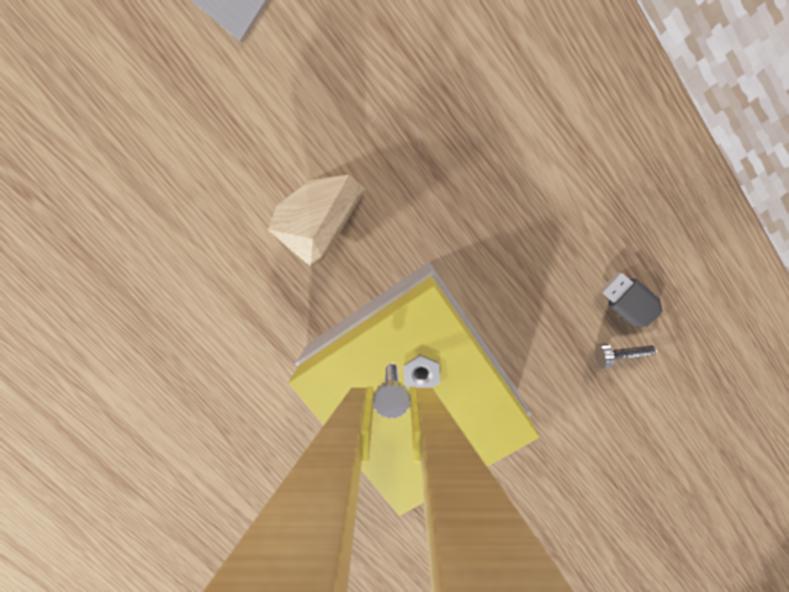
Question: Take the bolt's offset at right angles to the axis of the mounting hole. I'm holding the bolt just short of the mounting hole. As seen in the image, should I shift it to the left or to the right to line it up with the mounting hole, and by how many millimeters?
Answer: To the right, 14 mm

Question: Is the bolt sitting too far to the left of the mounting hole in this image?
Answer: Yes

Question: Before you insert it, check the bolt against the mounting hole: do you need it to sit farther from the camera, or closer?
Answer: Farther

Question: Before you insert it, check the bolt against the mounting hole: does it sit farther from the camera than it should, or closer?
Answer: Closer

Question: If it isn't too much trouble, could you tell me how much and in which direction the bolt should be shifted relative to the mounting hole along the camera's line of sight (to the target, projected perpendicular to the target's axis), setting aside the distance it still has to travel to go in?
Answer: 6 mm away from the camera
